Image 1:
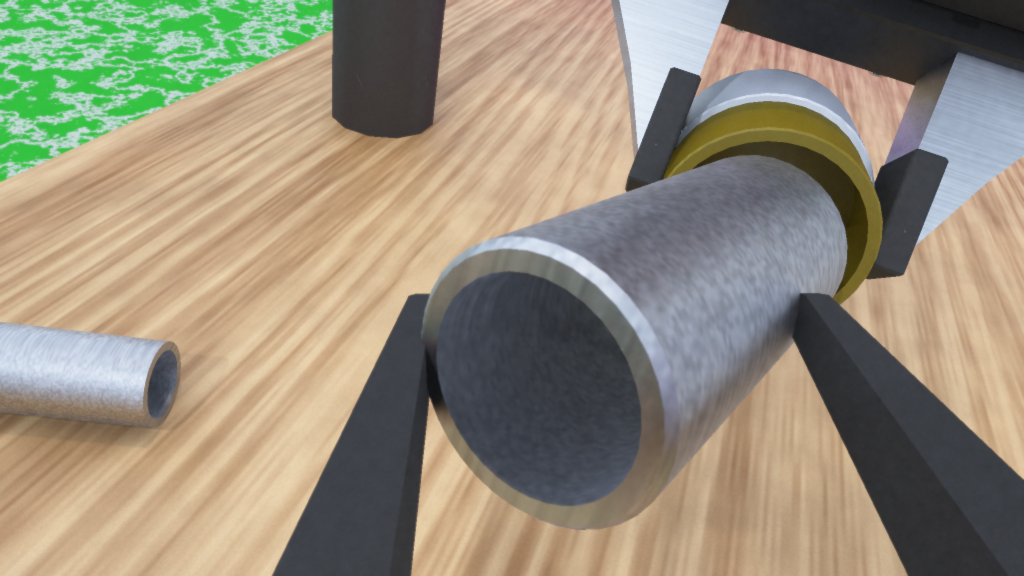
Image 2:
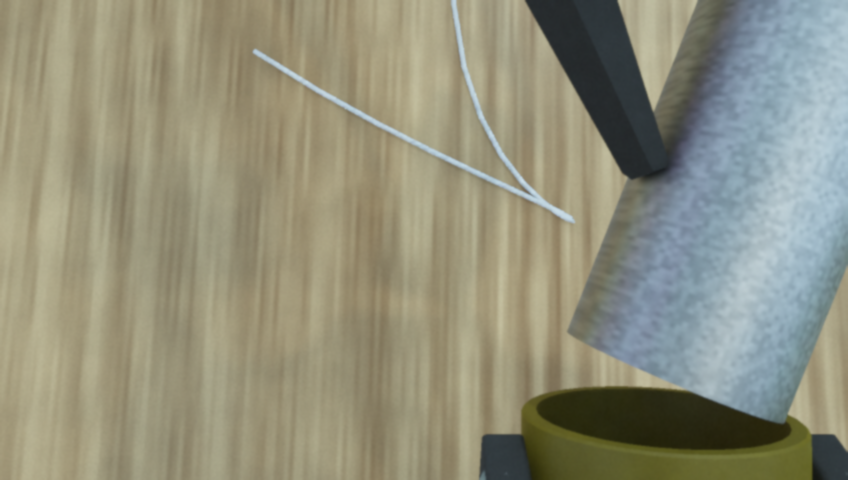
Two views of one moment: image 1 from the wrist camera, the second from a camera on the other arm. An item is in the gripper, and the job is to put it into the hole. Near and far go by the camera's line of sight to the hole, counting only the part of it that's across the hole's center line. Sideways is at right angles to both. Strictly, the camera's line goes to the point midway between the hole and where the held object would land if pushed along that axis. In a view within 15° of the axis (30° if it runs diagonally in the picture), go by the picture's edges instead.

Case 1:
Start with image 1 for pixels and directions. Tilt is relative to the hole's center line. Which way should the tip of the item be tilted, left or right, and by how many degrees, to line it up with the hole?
Left, 18 degrees
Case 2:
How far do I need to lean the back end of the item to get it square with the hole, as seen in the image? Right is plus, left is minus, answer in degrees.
18°
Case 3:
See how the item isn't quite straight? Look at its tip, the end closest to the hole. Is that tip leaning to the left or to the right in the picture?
Right
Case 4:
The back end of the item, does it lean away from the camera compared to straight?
No
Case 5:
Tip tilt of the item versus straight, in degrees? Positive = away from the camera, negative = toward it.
+11°
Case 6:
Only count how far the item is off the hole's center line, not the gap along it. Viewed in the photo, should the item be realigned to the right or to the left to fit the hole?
Right
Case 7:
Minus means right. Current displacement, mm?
2.2 mm
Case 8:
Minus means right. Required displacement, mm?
-2.2 mm
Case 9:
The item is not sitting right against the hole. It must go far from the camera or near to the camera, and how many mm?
Far from the camera, by 0.6 mm.
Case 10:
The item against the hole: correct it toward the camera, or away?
away
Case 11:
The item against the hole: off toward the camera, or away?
toward the camera
